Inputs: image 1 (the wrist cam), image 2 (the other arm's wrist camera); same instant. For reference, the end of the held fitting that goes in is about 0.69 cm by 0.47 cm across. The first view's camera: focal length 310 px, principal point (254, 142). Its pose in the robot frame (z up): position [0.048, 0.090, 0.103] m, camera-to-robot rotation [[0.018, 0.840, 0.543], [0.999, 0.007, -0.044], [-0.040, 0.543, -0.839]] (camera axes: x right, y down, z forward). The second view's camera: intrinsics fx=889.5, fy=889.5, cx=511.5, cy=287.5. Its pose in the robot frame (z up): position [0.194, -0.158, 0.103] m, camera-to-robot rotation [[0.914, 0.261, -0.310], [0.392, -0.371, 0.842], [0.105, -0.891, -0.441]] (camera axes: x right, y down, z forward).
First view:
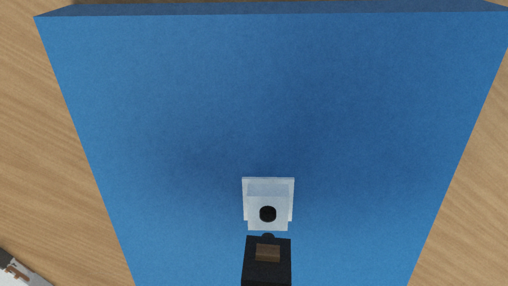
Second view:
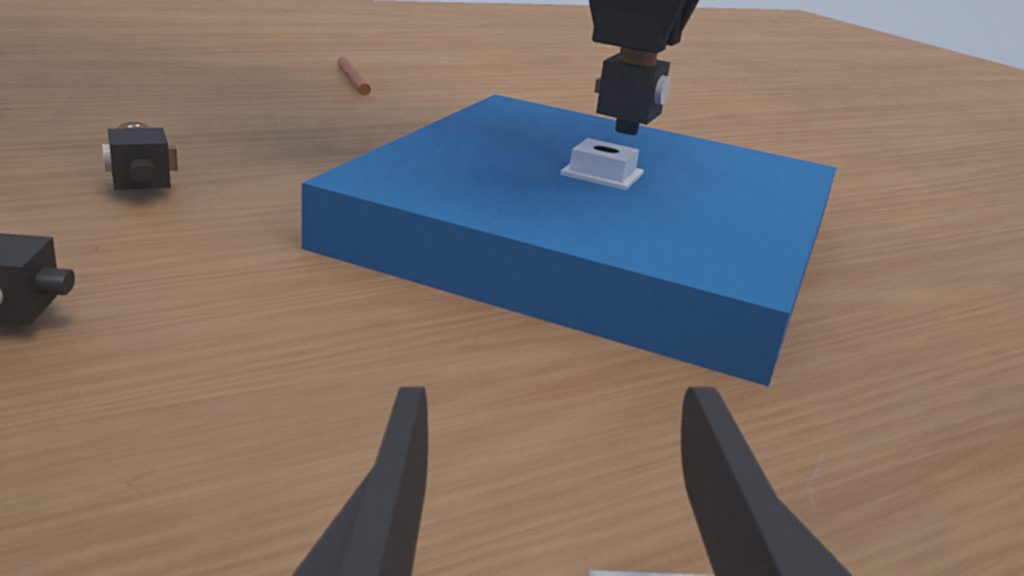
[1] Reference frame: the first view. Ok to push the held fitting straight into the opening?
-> No. Swing the held fitting's rear end 2° right, pivoting on its tip. Twist it 3° counterclockwise, as seen from its rear end. Shift the held fitting 5 mm towards the camera. Then guide it straight in.

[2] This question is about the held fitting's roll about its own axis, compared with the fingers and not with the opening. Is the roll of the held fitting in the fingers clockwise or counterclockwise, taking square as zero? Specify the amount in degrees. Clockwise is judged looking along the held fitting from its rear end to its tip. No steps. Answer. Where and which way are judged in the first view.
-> Clockwise, 3°
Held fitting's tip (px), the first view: (267, 239)
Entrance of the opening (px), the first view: (267, 214)
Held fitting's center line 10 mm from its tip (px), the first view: (266, 265)
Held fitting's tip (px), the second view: (626, 131)
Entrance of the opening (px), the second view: (606, 149)
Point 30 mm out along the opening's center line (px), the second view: (622, 46)
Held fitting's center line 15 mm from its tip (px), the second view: (634, 81)
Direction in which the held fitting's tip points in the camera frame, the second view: [-0.09, 0.88, 0.47]
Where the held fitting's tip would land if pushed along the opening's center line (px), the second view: (622, 153)
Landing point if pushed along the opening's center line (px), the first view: (267, 224)

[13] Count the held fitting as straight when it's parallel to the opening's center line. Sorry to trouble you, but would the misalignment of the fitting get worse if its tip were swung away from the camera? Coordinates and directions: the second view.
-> Yes

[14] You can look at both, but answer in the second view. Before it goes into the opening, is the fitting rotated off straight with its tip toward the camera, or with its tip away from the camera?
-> It's rotated with its tip away from the camera.
